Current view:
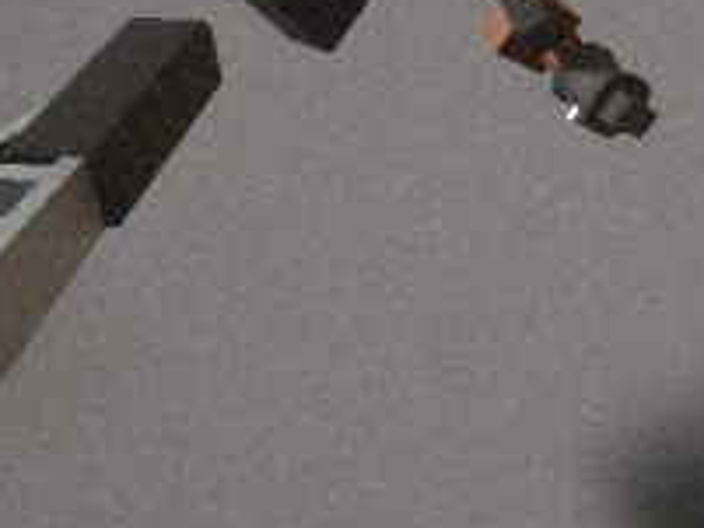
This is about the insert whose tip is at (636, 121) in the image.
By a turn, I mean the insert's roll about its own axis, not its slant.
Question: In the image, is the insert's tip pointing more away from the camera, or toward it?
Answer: Toward
